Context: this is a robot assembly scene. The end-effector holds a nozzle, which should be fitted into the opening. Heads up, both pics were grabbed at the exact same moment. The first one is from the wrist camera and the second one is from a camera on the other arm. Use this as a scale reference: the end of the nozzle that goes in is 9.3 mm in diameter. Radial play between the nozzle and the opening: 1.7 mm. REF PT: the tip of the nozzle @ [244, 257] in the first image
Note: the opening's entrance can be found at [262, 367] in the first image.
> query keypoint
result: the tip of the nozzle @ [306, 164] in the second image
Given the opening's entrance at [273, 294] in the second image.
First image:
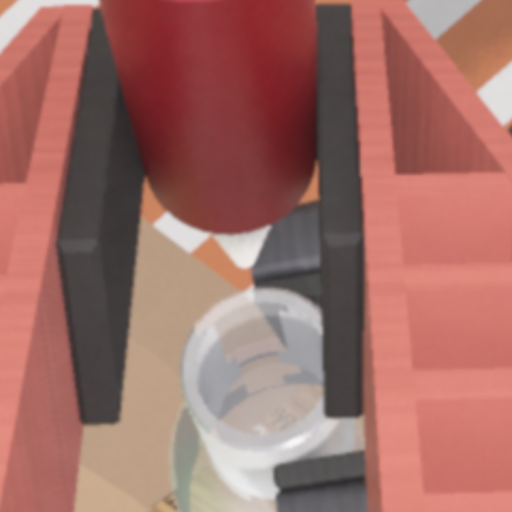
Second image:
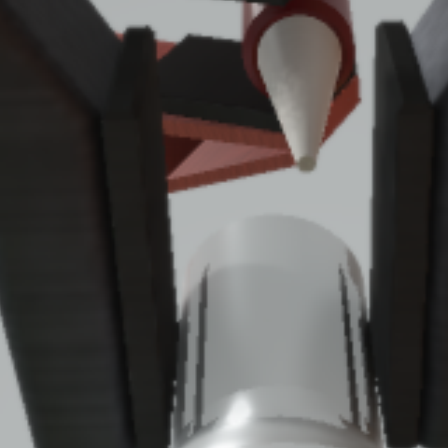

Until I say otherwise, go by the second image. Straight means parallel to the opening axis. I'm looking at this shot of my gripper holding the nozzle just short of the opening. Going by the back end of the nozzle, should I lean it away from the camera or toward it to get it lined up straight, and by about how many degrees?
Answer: Away from the camera, 2°
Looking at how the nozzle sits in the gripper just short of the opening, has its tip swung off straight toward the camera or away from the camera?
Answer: Its tip has swung 2° away from the camera.
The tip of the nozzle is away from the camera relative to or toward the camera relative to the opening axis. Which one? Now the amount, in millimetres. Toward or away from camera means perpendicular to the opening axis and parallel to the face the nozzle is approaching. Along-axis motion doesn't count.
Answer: Toward, 0.5 mm
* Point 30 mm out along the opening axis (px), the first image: [233, 270]
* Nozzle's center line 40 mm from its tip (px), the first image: [217, 57]
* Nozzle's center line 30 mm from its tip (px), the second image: [297, 28]
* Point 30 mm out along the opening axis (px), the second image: [269, 133]
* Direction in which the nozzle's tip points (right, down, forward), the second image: [0.04, 0.73, -0.69]
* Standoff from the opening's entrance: 22.2 mm
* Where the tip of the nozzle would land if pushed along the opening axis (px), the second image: [314, 287]
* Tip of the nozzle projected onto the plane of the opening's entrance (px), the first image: [264, 329]
